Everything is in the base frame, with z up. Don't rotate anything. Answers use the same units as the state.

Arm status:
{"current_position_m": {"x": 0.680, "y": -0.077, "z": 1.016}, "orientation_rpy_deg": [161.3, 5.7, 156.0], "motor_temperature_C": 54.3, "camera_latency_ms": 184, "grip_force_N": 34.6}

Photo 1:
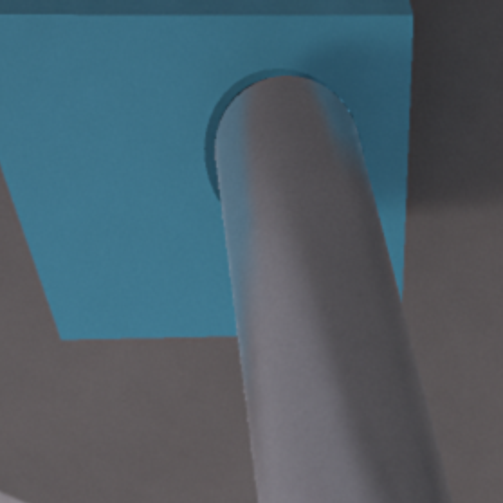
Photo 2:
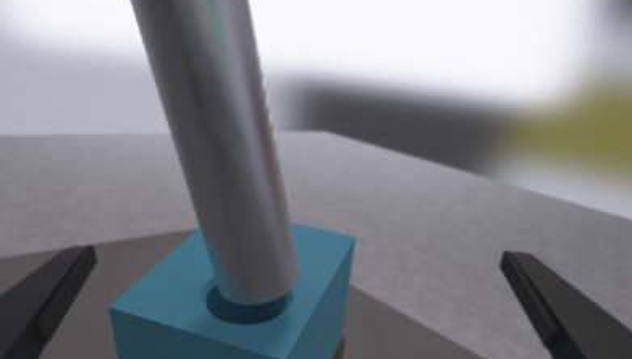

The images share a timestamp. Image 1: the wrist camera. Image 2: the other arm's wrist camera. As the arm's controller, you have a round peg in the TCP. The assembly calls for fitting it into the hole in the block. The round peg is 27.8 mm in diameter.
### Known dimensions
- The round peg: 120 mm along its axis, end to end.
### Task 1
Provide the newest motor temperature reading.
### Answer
54.3 C

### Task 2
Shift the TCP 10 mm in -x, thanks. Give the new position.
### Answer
{"x": 0.670, "y": -0.077, "z": 1.016}
